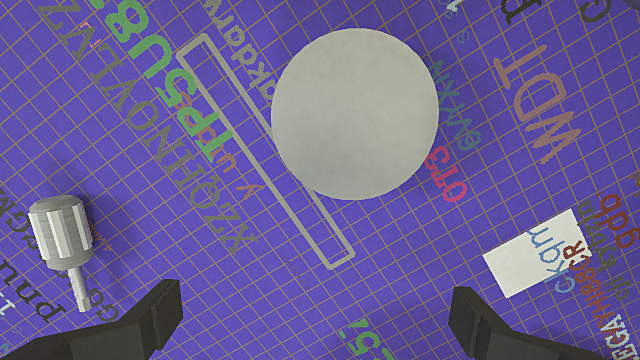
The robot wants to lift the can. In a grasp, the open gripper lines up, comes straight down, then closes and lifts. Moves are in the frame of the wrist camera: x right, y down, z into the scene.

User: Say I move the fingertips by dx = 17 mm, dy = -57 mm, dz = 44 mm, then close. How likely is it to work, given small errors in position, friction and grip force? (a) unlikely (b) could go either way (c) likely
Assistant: b

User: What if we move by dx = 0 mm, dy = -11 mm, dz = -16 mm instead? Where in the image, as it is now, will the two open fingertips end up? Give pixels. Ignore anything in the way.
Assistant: (158, 288) and (472, 296)

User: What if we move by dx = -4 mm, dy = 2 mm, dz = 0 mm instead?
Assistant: (172, 303) and (441, 310)

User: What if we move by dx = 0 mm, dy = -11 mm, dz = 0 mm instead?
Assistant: (181, 270) and (450, 277)

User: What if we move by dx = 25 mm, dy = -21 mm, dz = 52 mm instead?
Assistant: (267, 225) and (450, 230)

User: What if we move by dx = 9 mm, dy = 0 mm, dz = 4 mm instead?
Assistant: (208, 294) and (468, 301)

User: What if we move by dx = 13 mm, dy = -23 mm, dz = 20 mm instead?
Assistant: (230, 232) and (457, 237)

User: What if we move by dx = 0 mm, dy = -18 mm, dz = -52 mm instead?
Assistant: (60, 322) and (565, 334)
